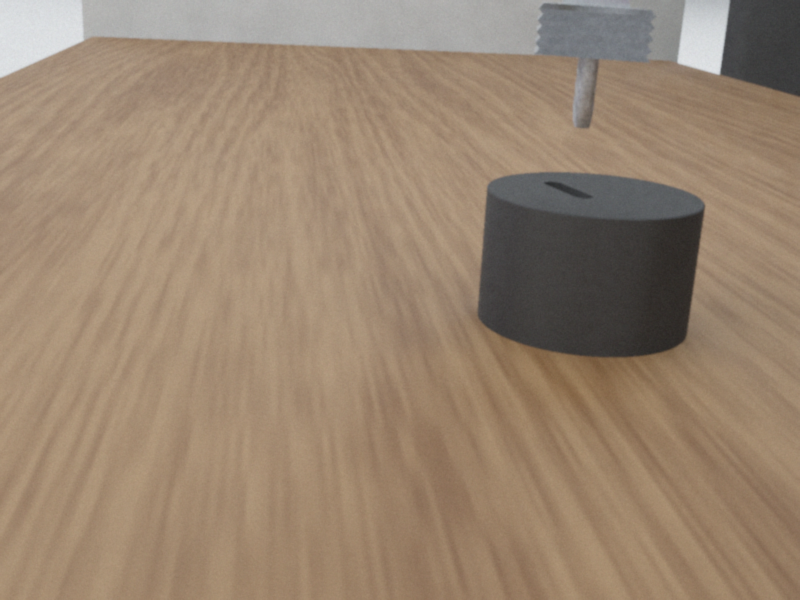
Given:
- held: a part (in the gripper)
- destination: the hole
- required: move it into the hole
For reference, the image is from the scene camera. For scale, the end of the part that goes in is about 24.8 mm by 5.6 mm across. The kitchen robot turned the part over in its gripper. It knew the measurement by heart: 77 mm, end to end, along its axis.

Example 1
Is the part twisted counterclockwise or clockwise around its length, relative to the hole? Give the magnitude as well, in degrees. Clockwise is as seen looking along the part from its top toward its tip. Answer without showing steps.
Clockwise, 29 deg
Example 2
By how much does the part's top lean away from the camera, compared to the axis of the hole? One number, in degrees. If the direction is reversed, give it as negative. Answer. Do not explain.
1
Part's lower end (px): (581, 124)
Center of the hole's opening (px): (567, 189)
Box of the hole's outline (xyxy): [540, 181, 596, 198]
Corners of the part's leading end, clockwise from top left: (572, 120), (586, 121), (589, 128), (574, 127)
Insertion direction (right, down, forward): [-0.05, 0.95, 0.31]
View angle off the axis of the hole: 79 deg
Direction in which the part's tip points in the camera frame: [-0.07, 0.96, 0.29]
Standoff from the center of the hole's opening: 21.8 mm
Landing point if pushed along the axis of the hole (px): (574, 190)
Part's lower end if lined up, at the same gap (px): (574, 123)
